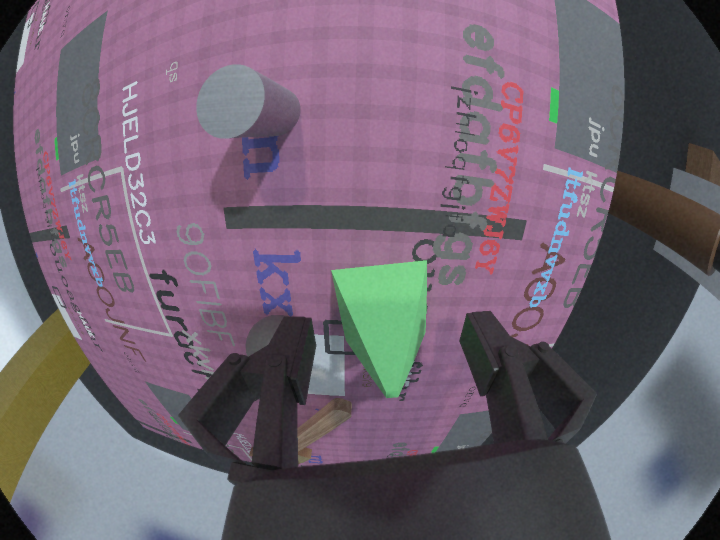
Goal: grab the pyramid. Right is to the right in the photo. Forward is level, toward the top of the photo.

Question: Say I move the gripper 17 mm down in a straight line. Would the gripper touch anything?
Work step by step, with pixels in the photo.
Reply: Path of the gripper's tip: (390, 331) to (387, 306)
Height above the table: 43 mm to 26 mm
Nothing is in the way.
Answer: No
